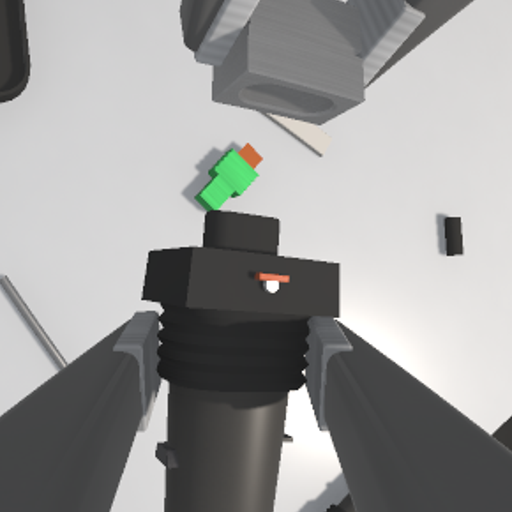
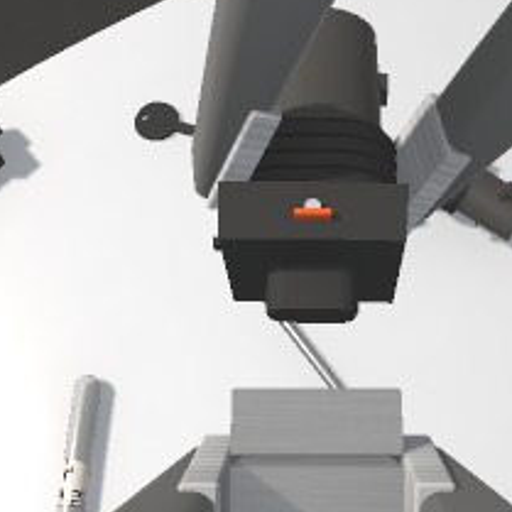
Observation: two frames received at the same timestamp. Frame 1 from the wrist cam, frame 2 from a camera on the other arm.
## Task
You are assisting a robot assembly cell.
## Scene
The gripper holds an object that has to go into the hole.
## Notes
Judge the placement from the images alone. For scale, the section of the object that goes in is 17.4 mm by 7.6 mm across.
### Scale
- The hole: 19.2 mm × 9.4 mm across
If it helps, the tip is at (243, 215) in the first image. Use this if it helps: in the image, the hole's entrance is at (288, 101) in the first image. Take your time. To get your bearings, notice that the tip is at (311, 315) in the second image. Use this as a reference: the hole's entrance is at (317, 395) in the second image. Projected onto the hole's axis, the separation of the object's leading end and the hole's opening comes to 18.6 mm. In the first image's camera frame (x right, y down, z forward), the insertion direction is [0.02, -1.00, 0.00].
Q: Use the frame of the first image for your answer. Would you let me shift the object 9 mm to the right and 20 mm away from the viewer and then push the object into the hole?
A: No. That move goes the wrong way. Swing the object's rear end 4° to the right and 6° toward the viewer, pivoting on its tip. Move the object 9 mm to the right and 20 mm toward the viewer. Then guide it straight in.
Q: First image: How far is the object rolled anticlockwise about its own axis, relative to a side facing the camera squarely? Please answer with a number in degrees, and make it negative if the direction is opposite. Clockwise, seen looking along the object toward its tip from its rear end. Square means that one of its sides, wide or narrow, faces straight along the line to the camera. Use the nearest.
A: -25
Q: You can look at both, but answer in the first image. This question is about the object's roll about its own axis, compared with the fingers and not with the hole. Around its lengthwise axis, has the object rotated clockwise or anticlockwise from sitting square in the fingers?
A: Clockwise
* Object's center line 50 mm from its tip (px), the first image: (225, 440)
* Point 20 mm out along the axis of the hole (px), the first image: (289, 198)
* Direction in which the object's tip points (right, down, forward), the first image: [0.08, -0.99, -0.12]
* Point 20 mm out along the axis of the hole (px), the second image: (318, 274)
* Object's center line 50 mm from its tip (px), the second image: (316, 100)
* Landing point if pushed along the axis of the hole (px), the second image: (311, 414)
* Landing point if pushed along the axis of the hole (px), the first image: (244, 136)
